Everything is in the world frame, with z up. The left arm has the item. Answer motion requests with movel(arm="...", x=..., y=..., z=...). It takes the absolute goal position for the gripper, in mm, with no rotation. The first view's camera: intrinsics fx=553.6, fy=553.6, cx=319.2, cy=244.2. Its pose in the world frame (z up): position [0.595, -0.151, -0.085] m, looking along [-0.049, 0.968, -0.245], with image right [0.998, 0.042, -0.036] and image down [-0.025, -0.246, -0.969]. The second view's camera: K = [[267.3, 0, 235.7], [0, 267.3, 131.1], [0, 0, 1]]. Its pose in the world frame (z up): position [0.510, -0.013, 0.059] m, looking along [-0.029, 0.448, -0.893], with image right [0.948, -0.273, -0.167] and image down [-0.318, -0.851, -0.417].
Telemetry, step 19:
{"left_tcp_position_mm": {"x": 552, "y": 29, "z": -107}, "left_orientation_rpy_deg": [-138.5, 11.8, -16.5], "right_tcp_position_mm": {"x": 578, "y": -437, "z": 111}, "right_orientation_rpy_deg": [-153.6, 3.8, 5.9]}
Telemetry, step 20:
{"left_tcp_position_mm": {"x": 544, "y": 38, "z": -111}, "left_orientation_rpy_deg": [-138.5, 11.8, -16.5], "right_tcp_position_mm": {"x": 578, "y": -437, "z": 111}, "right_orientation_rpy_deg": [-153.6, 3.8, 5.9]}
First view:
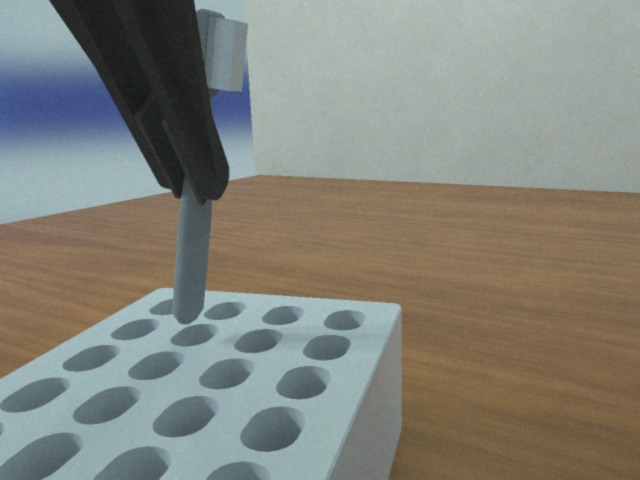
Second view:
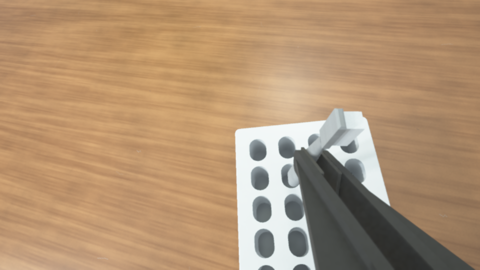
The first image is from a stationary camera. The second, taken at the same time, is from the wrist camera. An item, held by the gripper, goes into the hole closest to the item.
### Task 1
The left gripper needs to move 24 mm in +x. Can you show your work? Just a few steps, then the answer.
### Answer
Now at {"x": 544, "y": 38, "z": -111}
Move by {"x": 24, "y": 0, "z": 0}
x: 544 + 24 = 568
y: 38 + 0 = 38
z: -111 + 0 = -111
=> movel(arm="left", x=568, y=38, z=-111)
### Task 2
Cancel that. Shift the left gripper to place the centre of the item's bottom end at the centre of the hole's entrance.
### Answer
movel(arm="left", x=545, y=43, z=-119)
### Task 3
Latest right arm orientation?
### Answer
[-153.6, 3.8, 5.9]
